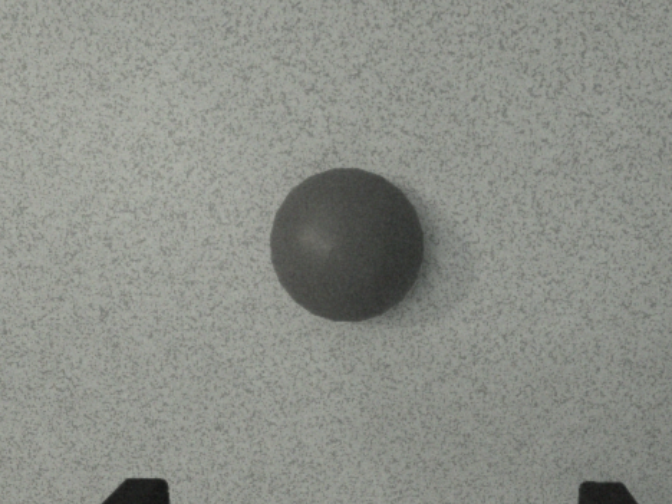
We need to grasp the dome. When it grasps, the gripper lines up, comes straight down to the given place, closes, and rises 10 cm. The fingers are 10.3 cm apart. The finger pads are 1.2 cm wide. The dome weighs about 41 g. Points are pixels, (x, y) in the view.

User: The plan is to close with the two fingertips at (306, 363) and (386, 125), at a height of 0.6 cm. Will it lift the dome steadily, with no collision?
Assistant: Yes.
